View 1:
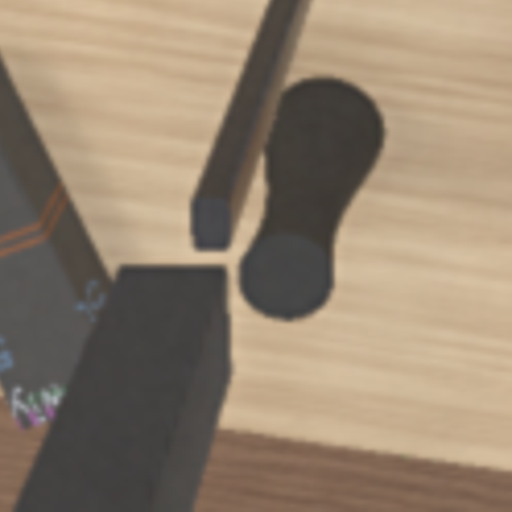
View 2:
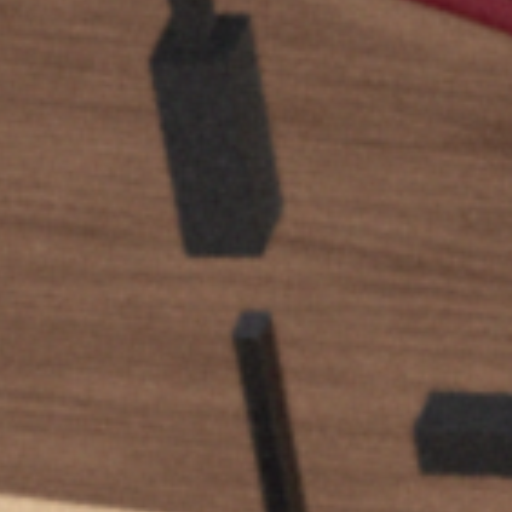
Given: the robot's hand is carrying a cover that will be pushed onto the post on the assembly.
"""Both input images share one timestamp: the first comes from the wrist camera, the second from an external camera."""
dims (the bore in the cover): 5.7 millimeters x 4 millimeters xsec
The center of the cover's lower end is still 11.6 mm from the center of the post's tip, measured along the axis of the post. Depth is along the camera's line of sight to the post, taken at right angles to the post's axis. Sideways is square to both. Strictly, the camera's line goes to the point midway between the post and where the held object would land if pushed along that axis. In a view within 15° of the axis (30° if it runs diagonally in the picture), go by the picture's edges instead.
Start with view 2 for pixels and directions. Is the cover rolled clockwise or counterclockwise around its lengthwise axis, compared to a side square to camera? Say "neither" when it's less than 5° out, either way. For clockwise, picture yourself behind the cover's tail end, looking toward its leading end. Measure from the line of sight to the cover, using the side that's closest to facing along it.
Clockwise

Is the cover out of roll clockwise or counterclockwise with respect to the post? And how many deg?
0°

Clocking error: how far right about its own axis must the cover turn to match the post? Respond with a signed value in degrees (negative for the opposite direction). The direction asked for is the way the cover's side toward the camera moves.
0

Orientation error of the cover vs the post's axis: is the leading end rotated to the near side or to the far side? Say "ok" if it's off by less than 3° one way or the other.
ok

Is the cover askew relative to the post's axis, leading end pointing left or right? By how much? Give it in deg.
0°
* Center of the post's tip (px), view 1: (210, 224)
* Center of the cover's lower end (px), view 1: (176, 319)
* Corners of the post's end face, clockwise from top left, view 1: (189, 197), (229, 197), (232, 251), (191, 251)
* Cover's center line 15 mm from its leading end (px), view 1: (120, 476)
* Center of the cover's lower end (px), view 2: (234, 233)
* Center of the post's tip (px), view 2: (251, 323)
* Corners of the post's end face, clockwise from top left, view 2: (241, 310), (273, 310), (261, 337), (229, 336)
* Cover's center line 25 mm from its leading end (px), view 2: (198, 32)
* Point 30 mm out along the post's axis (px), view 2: (208, 86)
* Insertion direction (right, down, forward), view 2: [0.08, 0.81, 0.59]
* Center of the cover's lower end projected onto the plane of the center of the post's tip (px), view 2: (251, 323)
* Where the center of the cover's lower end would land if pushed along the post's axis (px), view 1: (210, 224)

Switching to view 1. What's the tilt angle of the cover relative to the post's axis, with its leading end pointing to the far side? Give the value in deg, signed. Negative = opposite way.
0
